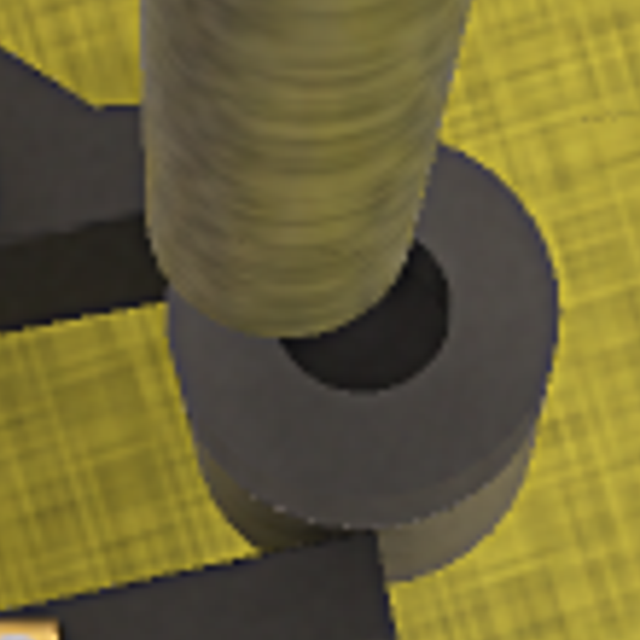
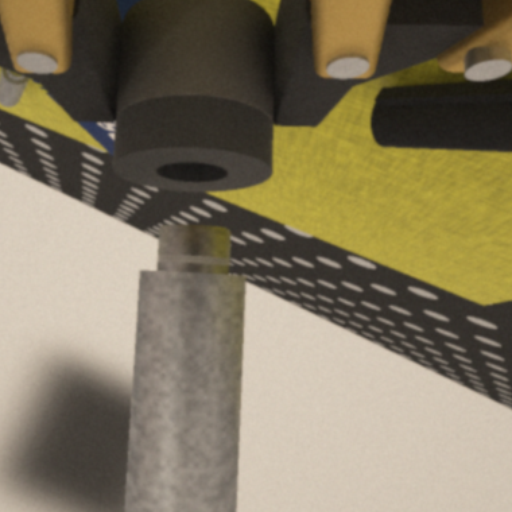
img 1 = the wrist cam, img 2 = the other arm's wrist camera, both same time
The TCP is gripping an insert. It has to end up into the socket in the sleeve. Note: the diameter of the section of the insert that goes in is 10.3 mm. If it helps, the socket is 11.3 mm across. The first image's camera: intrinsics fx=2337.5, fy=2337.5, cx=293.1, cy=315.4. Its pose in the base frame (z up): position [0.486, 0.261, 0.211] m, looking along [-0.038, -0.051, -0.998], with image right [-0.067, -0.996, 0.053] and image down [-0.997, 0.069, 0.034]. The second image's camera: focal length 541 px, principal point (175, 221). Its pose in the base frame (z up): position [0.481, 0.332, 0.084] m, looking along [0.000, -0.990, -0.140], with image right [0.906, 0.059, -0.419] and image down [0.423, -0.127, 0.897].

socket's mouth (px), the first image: (362, 306)
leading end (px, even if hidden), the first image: (276, 253)
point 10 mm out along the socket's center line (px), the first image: (361, 248)
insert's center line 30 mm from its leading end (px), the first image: (300, 21)
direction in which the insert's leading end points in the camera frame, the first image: [-0.05, 0.34, 0.94]
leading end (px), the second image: (195, 228)
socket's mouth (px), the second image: (192, 172)
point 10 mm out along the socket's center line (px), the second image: (189, 236)
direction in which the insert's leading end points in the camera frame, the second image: [0.06, -0.99, 0.11]
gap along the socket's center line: 9.6 mm
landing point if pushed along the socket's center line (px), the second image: (197, 163)
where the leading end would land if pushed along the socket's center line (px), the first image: (282, 308)

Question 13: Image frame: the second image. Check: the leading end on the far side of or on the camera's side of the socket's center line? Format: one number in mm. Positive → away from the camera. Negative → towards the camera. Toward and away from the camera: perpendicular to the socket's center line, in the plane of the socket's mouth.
-5.0

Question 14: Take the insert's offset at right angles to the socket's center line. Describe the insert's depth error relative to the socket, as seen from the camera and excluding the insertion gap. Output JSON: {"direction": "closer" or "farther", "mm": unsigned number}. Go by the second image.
{"direction": "closer", "mm": 5.0}

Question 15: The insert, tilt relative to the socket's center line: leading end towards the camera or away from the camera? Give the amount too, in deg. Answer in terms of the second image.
towards, 4 degrees

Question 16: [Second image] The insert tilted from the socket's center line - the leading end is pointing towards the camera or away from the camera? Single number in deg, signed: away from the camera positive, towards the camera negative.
-4
